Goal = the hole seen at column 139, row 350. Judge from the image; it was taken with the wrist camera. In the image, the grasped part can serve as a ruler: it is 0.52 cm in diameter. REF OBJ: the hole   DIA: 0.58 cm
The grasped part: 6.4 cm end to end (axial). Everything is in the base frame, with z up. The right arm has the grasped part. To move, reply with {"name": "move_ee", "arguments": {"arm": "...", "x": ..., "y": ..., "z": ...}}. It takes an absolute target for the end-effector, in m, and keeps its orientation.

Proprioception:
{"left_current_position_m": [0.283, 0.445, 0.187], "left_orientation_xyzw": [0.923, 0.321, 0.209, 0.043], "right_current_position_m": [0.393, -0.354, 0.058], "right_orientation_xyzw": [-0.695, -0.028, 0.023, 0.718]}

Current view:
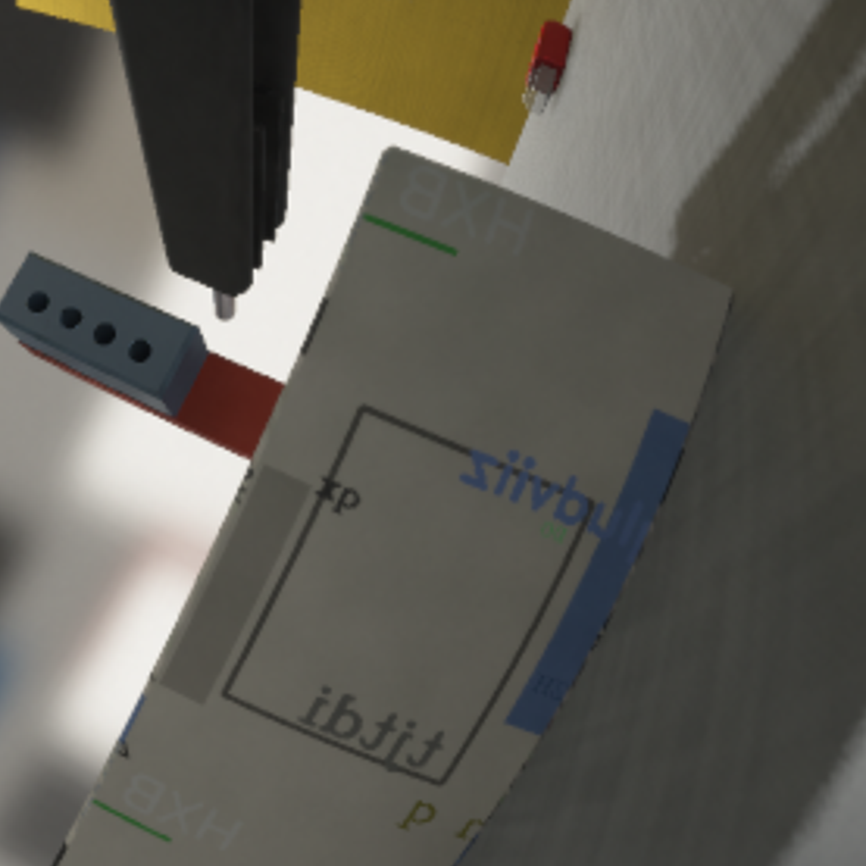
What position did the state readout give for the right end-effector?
[0.393, -0.354, 0.058]

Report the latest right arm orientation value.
[-0.695, -0.028, 0.023, 0.718]

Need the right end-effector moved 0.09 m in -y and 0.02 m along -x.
{"name": "move_ee", "arguments": {"arm": "right", "x": 0.373, "y": -0.444, "z": 0.058}}
